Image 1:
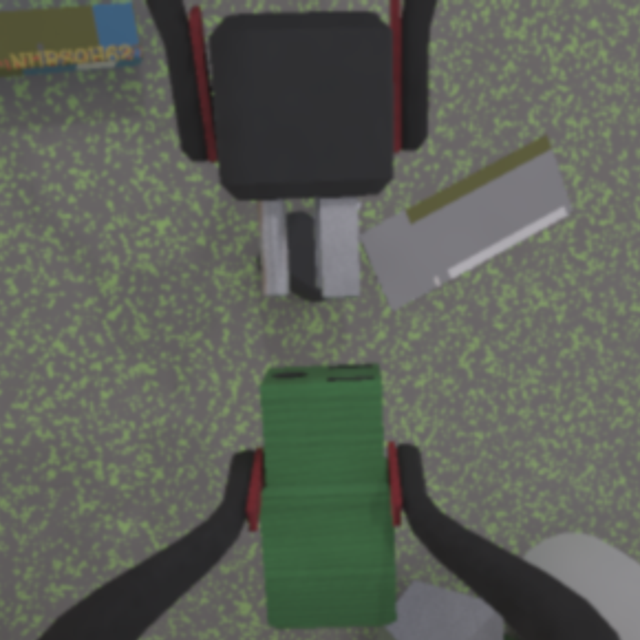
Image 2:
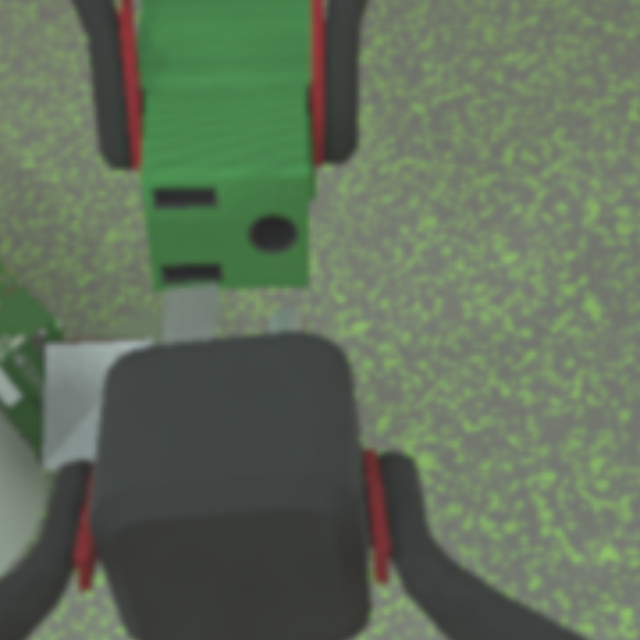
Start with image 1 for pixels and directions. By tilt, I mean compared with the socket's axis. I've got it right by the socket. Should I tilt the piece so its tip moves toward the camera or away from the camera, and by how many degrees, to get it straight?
Tip toward the camera, 3°

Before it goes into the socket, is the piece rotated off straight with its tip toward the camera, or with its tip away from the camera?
It's rotated with its tip away from the camera.

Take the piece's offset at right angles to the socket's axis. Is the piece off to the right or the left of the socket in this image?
The left

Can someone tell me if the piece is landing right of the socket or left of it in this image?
It's landing left of it.

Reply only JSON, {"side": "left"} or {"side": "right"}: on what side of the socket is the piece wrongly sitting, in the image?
{"side": "left"}

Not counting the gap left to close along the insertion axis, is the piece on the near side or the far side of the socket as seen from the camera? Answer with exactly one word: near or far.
far

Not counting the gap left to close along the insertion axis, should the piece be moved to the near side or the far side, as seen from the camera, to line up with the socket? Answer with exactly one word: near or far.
near

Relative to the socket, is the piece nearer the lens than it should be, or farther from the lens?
Farther
